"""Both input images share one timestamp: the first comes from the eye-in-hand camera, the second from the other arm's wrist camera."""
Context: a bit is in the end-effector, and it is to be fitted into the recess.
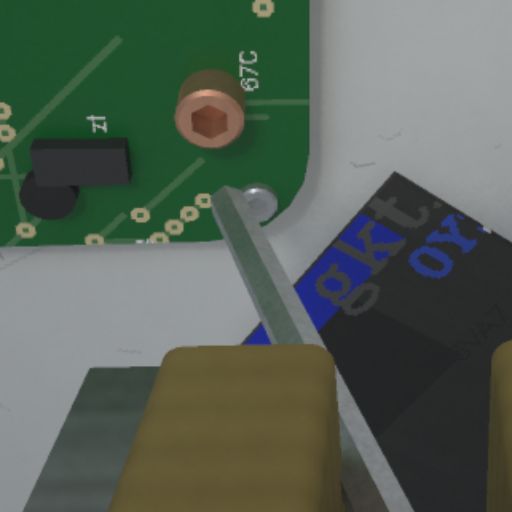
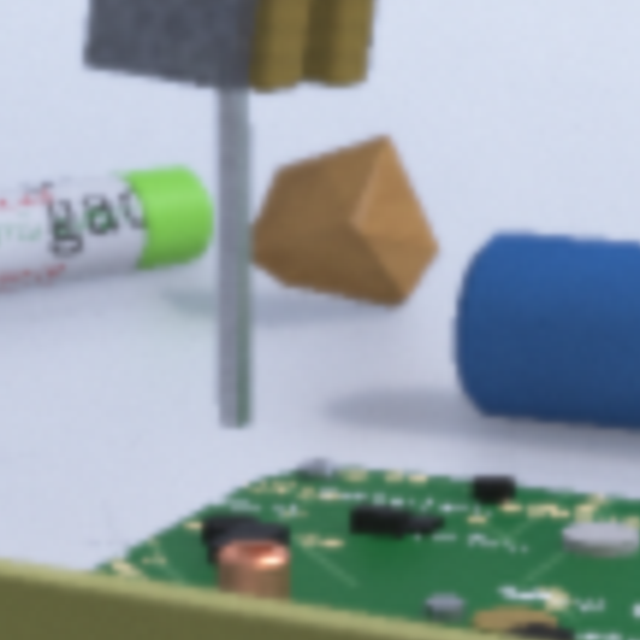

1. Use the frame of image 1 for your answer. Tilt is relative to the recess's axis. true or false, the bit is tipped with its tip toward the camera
false

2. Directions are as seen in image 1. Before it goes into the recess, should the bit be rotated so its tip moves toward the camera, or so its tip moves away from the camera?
It should be rotated so its tip moves toward the camera.

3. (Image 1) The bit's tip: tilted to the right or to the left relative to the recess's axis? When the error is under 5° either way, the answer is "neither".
left

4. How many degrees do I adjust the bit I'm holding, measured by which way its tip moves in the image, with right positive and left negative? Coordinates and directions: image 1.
14°

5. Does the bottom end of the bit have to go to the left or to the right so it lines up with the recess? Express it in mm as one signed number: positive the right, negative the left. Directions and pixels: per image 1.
-2

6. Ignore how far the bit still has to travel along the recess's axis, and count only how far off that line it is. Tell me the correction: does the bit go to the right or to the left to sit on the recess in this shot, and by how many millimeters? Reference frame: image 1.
To the left, 2 millimeters

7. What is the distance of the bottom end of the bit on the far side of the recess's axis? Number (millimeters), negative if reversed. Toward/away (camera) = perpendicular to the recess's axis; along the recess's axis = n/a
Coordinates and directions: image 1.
0
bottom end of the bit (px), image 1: (226, 200)
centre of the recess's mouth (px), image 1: (209, 122)
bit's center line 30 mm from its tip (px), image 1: (339, 429)
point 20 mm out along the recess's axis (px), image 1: (192, 252)
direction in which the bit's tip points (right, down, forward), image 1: [-0.40, -0.40, 0.83]
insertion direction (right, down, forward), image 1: [-0.13, -0.54, 0.83]
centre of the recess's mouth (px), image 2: (253, 550)
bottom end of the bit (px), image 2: (234, 422)
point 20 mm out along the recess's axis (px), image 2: (250, 329)
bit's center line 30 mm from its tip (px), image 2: (232, 105)
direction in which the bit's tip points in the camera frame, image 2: [-0.05, 0.77, 0.63]
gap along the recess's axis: 12 mm
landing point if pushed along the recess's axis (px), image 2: (236, 556)
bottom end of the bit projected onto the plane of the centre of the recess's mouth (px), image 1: (232, 128)
